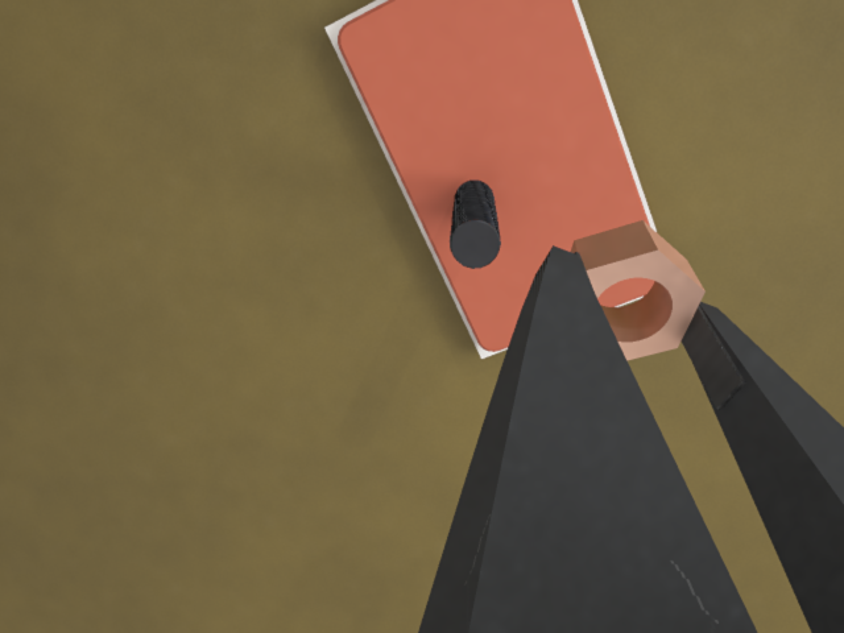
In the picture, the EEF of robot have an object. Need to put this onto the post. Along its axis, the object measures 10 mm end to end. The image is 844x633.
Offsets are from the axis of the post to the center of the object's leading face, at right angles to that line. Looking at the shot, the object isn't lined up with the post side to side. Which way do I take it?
Left
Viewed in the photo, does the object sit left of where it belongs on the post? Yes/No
No
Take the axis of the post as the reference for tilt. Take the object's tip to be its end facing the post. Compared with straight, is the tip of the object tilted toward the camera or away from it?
The tip is tilted 12° toward the camera.
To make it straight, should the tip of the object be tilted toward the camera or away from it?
The tip should be tilted 12° away from the camera.
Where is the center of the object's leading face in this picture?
[619, 277]
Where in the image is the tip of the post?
[475, 244]
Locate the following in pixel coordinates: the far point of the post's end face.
[482, 267]
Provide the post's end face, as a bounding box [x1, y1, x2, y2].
[450, 220, 500, 268]
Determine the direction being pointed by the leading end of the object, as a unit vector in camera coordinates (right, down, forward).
[0.04, -0.57, 0.82]
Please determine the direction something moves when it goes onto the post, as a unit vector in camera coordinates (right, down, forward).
[0.07, -0.39, 0.92]
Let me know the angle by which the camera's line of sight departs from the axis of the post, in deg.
16
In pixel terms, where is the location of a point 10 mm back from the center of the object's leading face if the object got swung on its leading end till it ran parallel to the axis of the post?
[632, 298]
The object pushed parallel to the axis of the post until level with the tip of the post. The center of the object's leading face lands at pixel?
[583, 221]
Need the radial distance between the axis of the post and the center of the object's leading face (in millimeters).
25
